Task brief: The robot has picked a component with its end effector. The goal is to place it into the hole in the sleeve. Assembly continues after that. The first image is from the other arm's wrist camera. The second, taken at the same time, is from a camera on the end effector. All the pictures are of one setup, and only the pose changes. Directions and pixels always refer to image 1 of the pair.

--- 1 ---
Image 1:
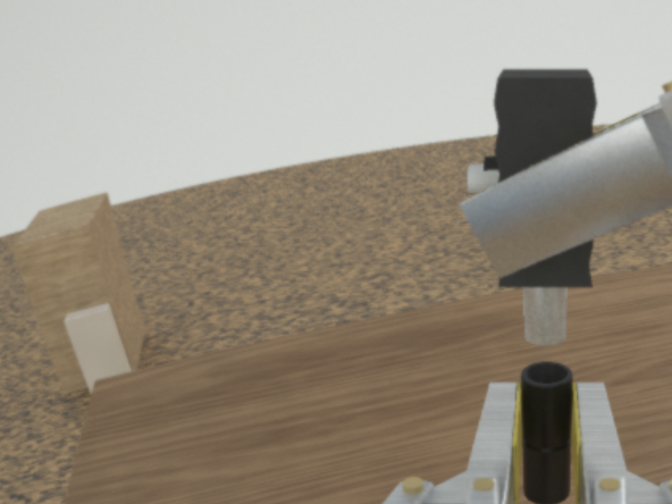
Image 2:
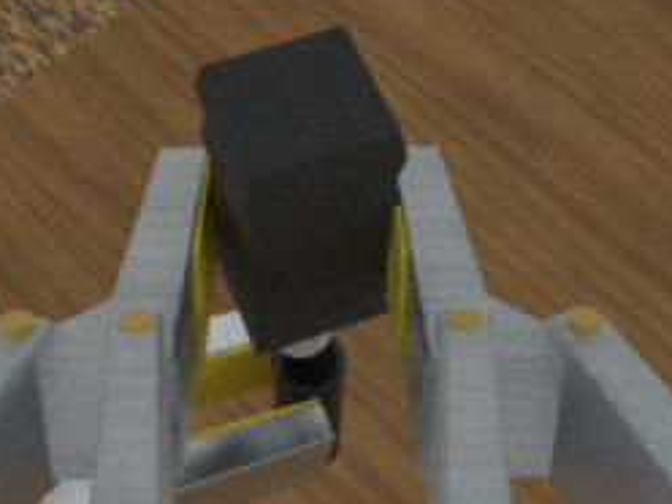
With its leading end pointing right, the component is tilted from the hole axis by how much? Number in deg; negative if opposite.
0
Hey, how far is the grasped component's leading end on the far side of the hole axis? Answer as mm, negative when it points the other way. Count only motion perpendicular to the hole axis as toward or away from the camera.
-1.5
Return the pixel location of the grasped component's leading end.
[545, 336]
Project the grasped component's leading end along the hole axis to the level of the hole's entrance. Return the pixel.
[545, 375]

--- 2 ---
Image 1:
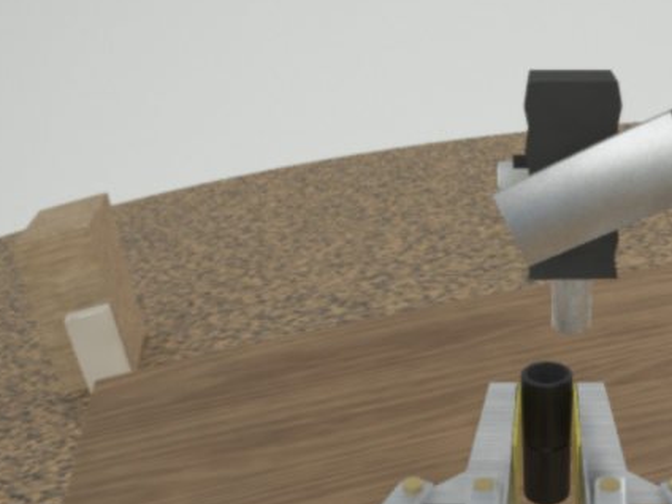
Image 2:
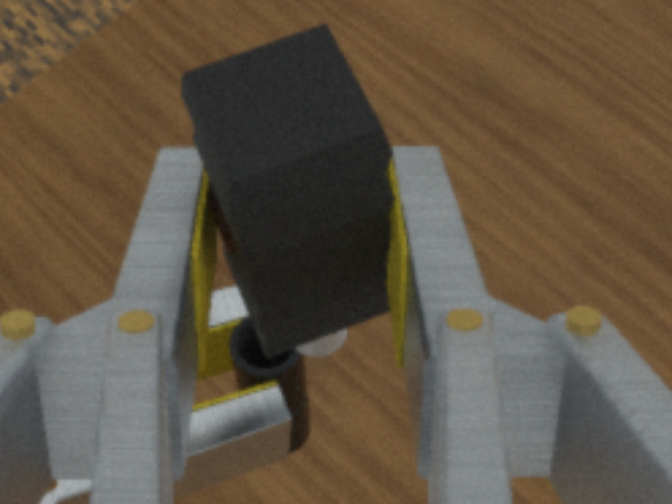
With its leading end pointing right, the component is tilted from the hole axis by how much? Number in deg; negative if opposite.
1
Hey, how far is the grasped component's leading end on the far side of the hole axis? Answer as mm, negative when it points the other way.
8.8
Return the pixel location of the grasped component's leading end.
[571, 324]
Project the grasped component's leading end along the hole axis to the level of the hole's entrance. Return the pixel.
[570, 358]
